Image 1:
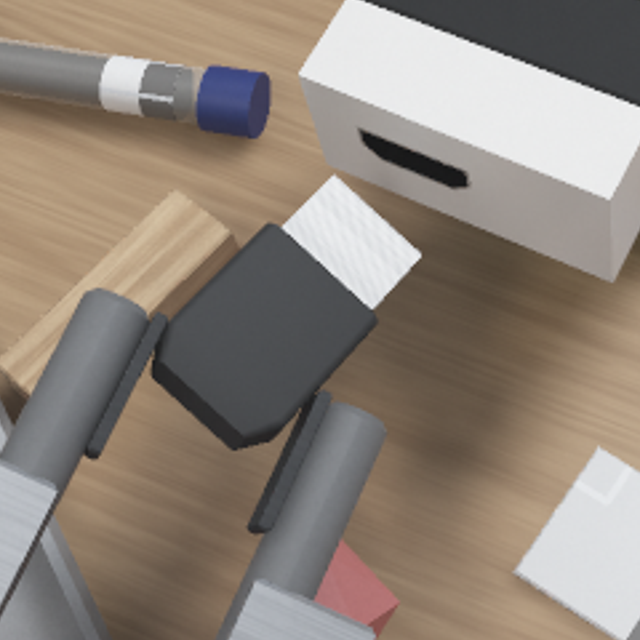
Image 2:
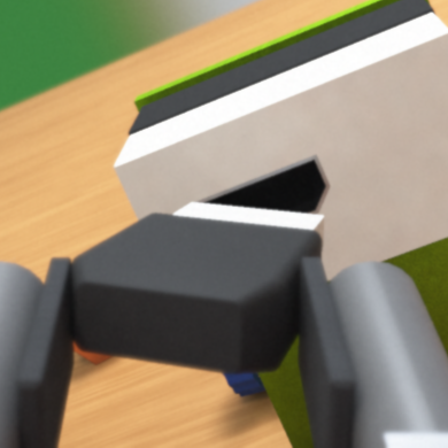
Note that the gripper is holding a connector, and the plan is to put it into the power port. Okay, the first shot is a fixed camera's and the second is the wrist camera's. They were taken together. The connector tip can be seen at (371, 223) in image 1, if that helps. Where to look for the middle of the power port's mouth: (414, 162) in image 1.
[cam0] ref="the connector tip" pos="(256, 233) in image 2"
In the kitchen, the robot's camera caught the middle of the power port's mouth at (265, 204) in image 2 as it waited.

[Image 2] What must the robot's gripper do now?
Swing the connector's rear end 12 deg right and 9 deg away from the camera, pivoting on its leading end. Roll it 24 deg counterclockwise, as seen from its rear end. Shift the connector 1 mm right and 1 mm away from the camera. Then slide it straight in.
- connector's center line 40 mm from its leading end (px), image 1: (232, 368)
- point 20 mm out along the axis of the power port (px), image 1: (364, 247)
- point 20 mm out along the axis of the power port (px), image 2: (263, 250)
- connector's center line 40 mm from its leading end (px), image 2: (181, 303)
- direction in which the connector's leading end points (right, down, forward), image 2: [0.30, 0.02, 0.95]
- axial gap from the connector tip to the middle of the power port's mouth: 15 mm
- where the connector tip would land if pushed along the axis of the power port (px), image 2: (258, 199)
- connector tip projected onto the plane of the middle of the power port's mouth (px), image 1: (410, 157)
